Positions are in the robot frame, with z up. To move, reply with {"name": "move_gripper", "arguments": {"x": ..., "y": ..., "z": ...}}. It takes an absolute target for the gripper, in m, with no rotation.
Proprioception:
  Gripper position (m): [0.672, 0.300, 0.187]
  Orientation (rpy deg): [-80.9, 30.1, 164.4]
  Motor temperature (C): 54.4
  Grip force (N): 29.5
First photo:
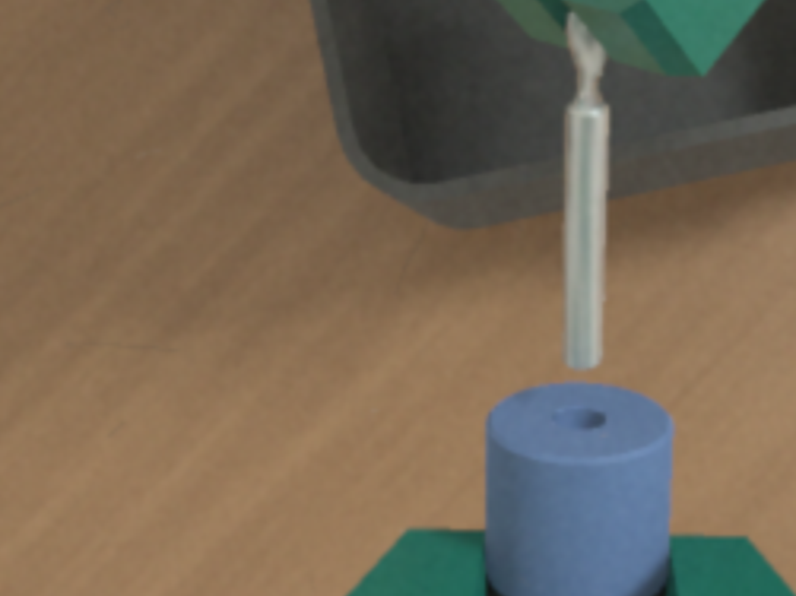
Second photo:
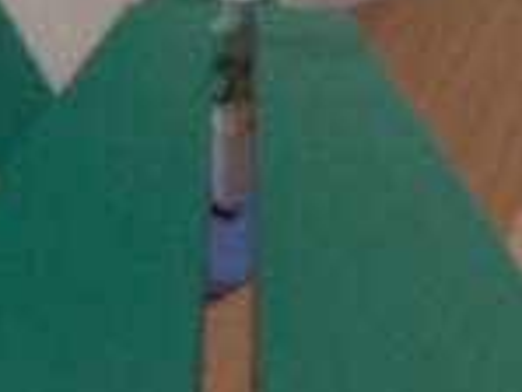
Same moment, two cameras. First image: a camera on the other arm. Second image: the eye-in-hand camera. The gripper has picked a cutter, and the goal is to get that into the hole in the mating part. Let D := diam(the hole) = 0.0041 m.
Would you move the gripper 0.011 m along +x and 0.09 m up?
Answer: {"name": "move_gripper", "arguments": {"x": 0.683, "y": 0.300, "z": 0.277}}

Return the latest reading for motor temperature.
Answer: 54.4 C
